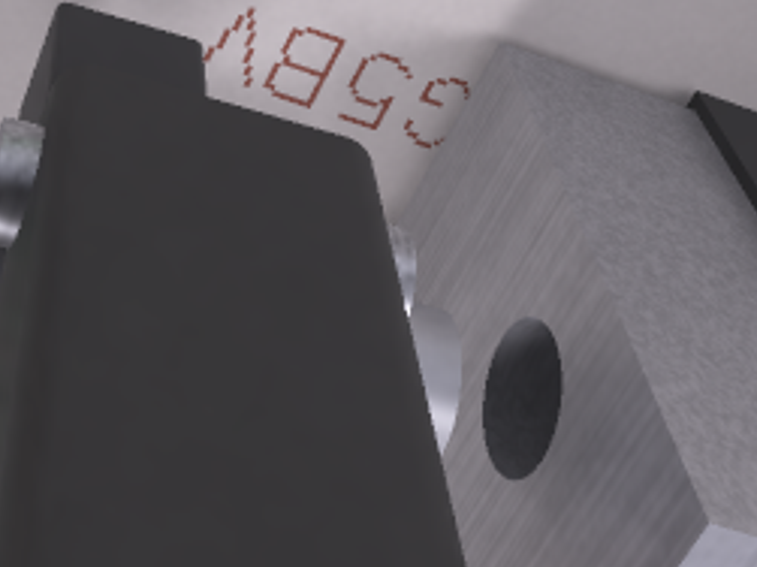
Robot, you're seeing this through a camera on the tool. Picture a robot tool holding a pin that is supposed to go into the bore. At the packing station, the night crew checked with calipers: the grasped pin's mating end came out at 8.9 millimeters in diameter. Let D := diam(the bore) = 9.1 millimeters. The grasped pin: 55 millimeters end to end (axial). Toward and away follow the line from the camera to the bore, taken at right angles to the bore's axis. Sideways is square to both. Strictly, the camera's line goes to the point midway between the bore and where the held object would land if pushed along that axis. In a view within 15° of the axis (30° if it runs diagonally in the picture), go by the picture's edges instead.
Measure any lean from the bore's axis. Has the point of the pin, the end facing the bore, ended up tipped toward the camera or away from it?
Toward the camera

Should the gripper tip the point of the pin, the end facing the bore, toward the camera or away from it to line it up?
Away from it

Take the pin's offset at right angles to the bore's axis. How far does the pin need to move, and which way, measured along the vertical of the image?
1.0 mm toward the top

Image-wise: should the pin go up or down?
Up
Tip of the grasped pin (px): (431, 388)
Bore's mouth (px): (520, 396)
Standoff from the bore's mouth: 5.4 mm
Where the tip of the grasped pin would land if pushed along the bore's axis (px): (510, 412)
